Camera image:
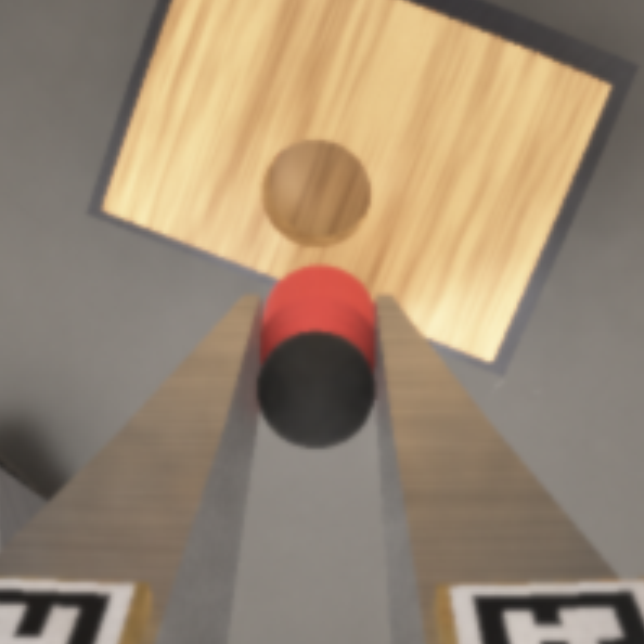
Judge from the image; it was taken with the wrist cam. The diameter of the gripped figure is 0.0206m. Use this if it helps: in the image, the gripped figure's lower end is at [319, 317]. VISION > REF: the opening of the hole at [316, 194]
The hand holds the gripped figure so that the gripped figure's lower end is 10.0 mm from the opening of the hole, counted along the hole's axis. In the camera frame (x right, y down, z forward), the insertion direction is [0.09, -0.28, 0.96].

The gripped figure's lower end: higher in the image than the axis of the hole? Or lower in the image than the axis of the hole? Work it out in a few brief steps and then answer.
Leading end at [319, 317], hole at [316, 194]
Gap along the axis ≈ 10.0 mm
Pushed straight in, it lands at [325, 302]
Its miss has a component of 108.7 px toward the bottom of the picture
Scale that way ≈ 5.09 px/mm
Offset = 108.7 / 5.09 = 21.4 mm
Answer: lower

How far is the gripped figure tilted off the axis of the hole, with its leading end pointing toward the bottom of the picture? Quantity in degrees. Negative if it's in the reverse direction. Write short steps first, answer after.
Leading end at [319, 317]
30 mm back along its center line: [316, 377]
If it were straight, that would be at [300, 371]
The difference has a component of 5.9 px toward the bottom of the picture
At about 5.91 px/mm, that's 5.9 / 5.91 = 1.0 mm
Its rear end leans asin(1.0 / 30) = 2° that way, so its leading end points toward the top of the picture
Answer: -2

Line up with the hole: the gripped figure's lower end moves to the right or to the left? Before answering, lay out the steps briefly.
Leading end at [319, 317], hole at [316, 194]
Gap along the axis ≈ 10.0 mm
Pushed straight in, it lands at [325, 302]
Its miss has a component of 8.4 px to the right
Scale that way ≈ 5.21 px/mm
Offset = 8.4 / 5.21 = 1.6 mm
Answer: left

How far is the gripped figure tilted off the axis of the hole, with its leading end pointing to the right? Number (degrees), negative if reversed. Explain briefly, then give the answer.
Leading end at [319, 317]
30 mm back along its center line: [316, 377]
If it were straight, that would be at [300, 371]
The difference has a component of 16.5 px to the right
At about 6.25 px/mm, that's 16.5 / 6.25 = 2.6 mm
Its rear end leans asin(2.6 / 30) = 5° that way, so its leading end points to the left
Answer: -5

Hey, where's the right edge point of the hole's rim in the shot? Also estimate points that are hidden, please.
[371, 194]

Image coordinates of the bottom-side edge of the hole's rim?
[316, 247]

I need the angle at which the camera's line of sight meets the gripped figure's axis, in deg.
19°

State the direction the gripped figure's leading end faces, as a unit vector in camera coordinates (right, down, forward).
[0.00, -0.31, 0.95]

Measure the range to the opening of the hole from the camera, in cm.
20.9 cm

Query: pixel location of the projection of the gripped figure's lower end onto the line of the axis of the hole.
[310, 204]
